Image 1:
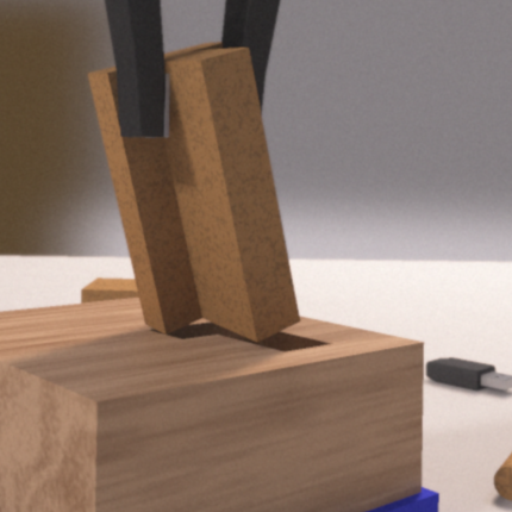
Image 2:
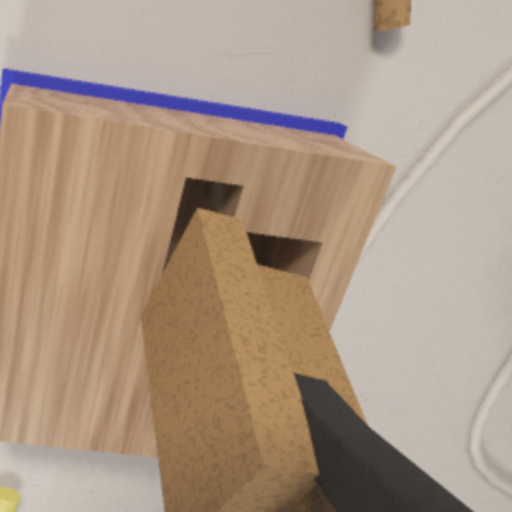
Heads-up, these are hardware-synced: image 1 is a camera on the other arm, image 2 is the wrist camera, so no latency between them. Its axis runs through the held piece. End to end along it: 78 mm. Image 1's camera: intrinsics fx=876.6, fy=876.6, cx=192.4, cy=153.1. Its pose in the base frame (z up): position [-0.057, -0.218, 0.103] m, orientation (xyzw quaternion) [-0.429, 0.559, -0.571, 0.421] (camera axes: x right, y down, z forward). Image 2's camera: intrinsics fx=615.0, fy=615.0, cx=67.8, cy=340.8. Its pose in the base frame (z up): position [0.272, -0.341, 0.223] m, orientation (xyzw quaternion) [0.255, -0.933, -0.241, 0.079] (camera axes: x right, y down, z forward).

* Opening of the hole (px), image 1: (254, 334)
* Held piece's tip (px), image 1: (237, 314)
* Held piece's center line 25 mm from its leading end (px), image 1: (221, 235)
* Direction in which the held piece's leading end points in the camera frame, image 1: [0.20, 0.96, 0.20]
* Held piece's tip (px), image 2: (231, 281)
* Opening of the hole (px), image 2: (240, 262)
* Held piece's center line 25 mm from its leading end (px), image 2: (248, 343)
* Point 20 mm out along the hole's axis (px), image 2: (260, 290)
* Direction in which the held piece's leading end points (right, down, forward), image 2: [-0.01, -0.73, 0.68]
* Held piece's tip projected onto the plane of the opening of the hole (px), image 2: (226, 273)
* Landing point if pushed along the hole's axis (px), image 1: (237, 333)
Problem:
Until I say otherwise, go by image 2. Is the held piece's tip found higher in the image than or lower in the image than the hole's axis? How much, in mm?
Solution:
3.5 mm lower
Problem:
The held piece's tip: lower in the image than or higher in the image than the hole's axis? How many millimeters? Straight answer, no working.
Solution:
3.5 mm lower
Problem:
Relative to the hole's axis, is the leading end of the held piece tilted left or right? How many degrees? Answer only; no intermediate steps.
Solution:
1° right
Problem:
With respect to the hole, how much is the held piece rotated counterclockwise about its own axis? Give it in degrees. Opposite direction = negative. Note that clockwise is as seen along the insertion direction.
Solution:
-8
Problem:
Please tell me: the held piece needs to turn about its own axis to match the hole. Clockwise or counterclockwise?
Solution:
Counterclockwise
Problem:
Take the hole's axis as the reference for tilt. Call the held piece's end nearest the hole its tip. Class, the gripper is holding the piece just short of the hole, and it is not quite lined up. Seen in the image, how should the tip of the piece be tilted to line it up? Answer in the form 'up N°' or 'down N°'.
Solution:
down 17°
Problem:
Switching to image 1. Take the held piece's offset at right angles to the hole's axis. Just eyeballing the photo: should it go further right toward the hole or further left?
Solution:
It should go further right.
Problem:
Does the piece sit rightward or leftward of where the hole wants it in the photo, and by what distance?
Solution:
Leftward, 5.1 mm
